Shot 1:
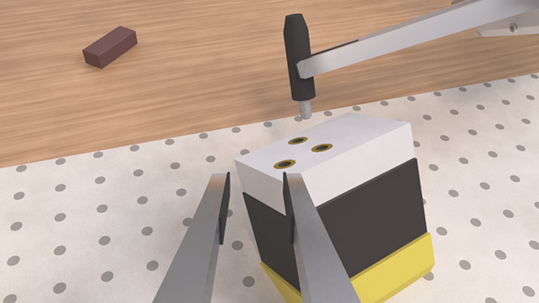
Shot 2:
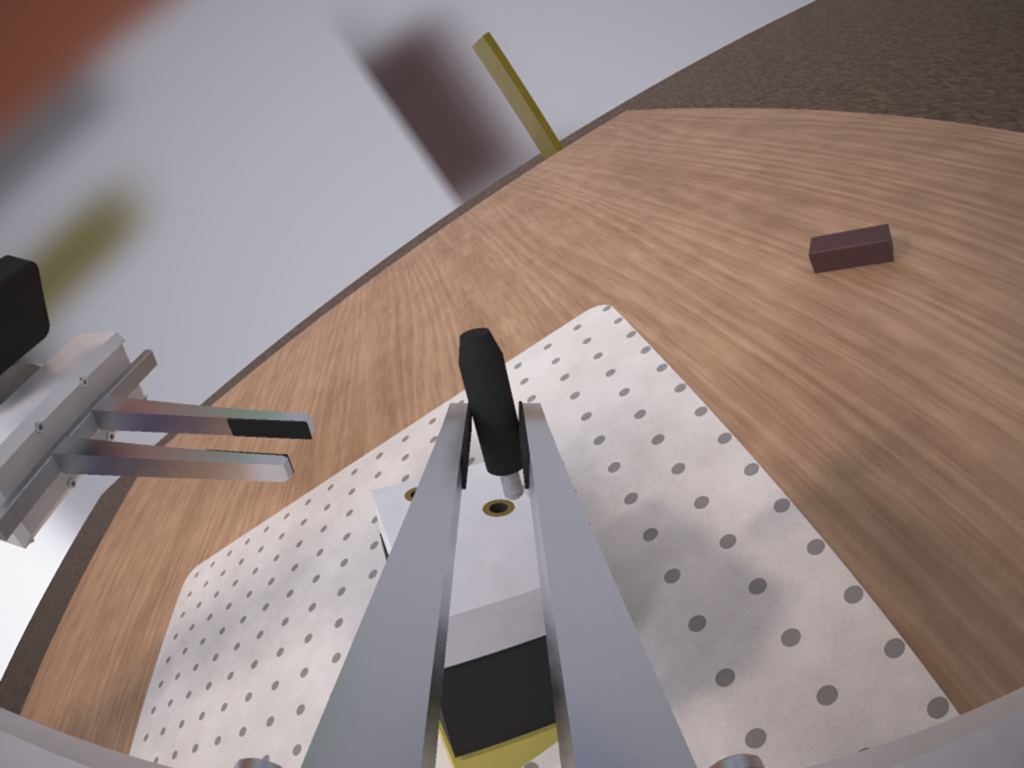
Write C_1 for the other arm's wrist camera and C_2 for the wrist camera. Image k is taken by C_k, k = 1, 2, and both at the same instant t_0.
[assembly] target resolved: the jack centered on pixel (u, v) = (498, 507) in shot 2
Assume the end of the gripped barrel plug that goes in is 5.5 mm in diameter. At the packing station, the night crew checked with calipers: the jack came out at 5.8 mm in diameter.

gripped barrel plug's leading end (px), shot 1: (306, 118)
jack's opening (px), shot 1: (297, 140)
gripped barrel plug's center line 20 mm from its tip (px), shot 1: (301, 79)
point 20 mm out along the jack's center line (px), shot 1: (288, 101)
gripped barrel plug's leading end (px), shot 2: (514, 495)
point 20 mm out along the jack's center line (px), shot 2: (492, 449)
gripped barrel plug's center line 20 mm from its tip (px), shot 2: (499, 436)
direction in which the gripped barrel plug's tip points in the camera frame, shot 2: [0.20, 0.90, 0.39]
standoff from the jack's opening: 8.3 mm
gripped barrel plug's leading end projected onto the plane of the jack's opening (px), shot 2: (517, 519)
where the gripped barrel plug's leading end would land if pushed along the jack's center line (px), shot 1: (309, 133)
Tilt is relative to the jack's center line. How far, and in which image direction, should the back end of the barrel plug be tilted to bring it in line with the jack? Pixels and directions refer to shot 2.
7.1° to the right
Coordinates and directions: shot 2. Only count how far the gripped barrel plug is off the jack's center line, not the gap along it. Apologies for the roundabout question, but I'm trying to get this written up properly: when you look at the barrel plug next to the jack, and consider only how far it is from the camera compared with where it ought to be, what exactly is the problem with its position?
It's too close to the camera
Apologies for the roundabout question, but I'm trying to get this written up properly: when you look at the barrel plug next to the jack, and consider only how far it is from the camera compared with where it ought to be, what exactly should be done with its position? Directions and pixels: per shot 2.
Move it farther from the camera
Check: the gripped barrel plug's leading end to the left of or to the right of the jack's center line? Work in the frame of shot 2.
right
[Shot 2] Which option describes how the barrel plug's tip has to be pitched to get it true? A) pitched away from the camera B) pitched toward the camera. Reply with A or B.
B
